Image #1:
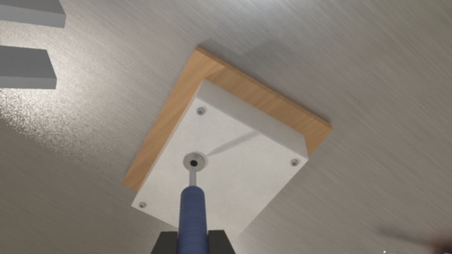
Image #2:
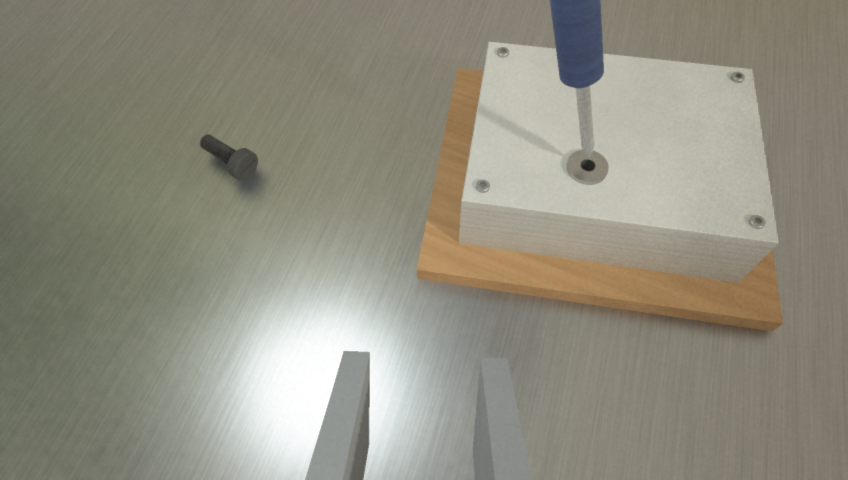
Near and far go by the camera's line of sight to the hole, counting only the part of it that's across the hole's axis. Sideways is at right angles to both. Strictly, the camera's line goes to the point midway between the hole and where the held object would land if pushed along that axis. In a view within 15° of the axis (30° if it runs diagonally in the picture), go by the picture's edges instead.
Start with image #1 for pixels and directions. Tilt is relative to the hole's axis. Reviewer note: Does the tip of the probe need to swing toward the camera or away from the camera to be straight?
The tip needs to swing 15° toward the camera.
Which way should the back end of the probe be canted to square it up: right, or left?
It should be canted left.
